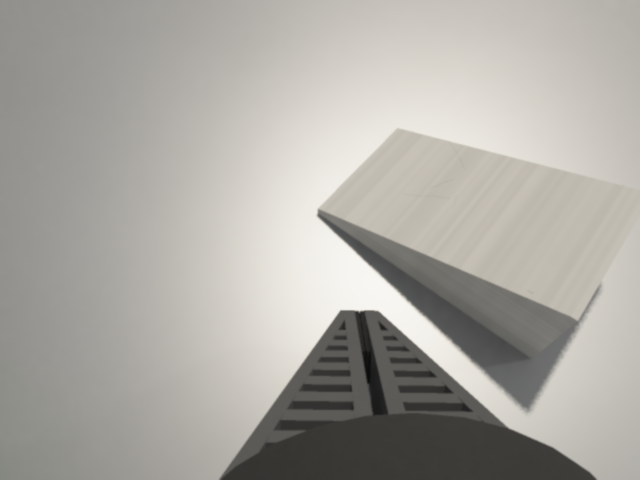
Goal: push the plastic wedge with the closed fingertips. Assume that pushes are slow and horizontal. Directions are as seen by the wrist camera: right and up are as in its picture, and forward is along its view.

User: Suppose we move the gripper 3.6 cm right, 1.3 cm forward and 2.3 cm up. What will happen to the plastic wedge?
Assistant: It slides along with almost no turn.

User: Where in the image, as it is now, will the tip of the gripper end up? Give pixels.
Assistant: (463, 250)

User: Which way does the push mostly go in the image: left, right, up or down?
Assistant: right

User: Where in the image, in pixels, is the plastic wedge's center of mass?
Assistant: (493, 232)

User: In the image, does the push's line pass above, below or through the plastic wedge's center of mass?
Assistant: Through it

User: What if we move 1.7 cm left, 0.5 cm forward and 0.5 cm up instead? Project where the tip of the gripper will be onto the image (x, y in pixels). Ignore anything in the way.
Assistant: (303, 307)

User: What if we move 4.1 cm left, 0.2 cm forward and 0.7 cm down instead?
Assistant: (228, 345)
